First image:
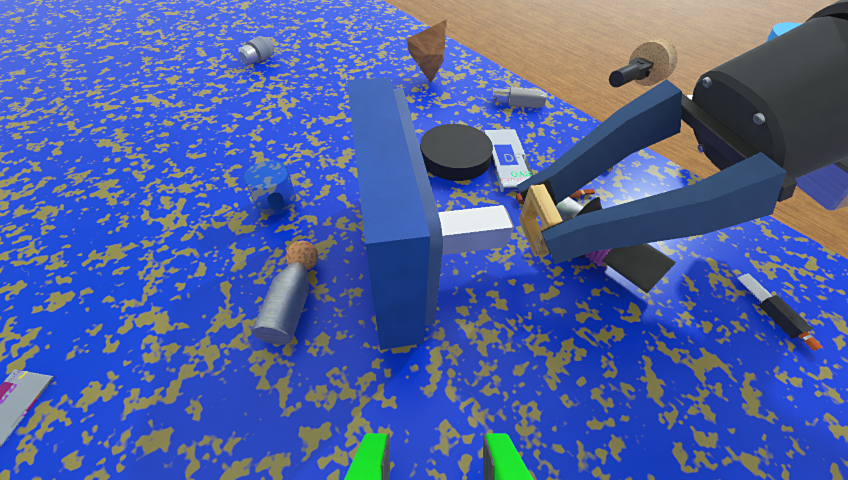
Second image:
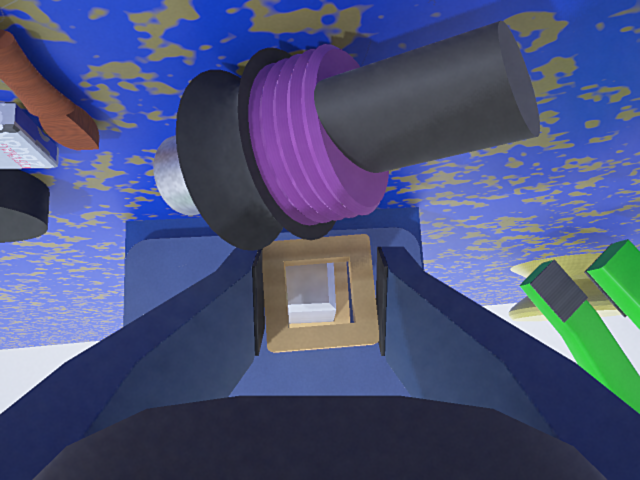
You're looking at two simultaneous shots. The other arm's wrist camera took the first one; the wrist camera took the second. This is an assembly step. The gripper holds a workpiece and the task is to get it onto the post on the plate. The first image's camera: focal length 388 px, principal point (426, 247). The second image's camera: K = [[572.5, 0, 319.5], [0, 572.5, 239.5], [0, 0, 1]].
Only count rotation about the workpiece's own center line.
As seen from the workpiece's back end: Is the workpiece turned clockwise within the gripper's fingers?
No
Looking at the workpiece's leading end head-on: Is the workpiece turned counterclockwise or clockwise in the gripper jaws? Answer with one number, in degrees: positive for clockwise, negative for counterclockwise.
4.6
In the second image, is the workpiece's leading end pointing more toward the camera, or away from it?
Away
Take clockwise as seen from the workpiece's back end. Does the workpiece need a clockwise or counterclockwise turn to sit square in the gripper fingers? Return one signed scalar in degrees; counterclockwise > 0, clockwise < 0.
-4.6
